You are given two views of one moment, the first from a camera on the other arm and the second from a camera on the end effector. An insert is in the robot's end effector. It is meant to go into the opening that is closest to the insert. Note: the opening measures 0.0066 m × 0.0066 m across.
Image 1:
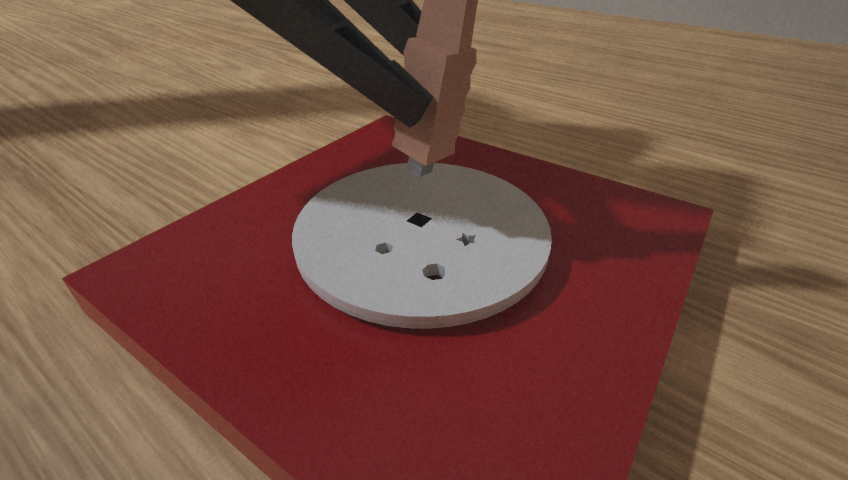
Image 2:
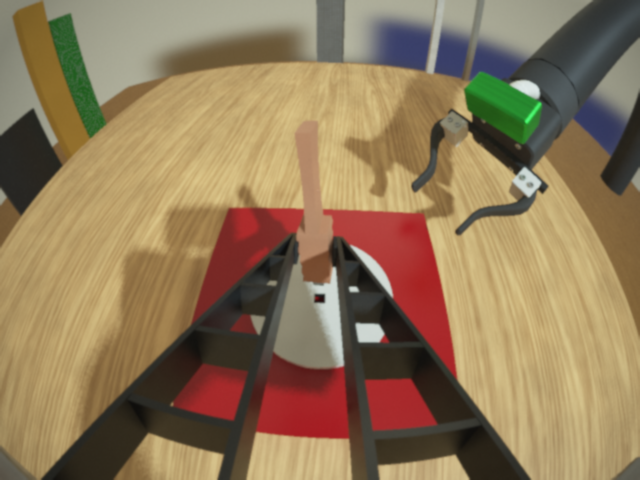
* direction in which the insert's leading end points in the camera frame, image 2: [0.05, 0.75, 0.66]
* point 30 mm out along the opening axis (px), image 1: (419,140)
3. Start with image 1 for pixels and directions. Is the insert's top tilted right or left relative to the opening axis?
right
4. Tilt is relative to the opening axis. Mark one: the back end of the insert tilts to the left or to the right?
right
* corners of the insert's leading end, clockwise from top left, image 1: (406,169), (418,164), (432,172), (420,177)
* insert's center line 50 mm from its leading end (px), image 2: (313,204)
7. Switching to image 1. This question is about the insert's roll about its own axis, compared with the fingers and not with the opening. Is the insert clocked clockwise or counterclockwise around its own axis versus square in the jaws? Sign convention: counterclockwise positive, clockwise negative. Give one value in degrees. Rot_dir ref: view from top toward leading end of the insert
-7
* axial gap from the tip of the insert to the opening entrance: 19.4 mm
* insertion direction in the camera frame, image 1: [0.00, 0.79, 0.61]
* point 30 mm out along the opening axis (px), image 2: (319,271)
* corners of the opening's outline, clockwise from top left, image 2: (314,293), (325,293), (325,303), (314,303)
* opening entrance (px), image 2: (319,298)
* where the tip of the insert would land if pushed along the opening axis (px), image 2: (319,298)
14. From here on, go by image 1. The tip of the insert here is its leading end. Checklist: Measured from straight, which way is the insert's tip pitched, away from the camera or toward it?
The tip is pitched 3° away from the camera.
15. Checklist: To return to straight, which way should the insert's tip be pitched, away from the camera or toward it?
The tip should be pitched 3° toward the camera.
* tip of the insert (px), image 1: (419,170)
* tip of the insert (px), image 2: (319,281)
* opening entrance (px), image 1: (419,219)
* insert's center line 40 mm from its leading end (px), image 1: (443,42)
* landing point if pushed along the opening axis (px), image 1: (419,219)
